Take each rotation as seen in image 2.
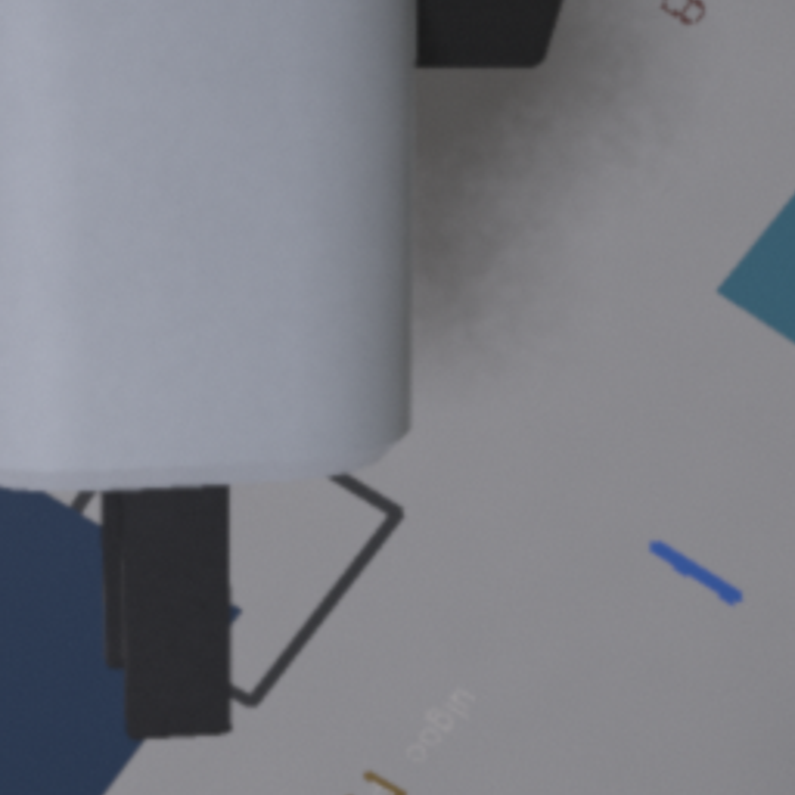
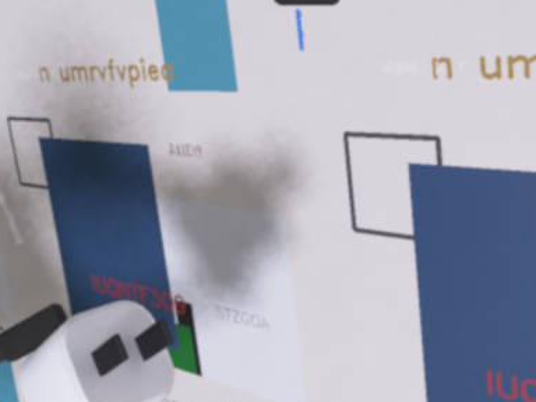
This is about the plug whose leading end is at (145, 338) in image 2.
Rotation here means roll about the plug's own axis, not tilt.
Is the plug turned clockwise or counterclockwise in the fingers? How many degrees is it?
6.9° clockwise

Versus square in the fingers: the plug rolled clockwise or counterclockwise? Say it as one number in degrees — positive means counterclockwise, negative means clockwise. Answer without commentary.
-6.9
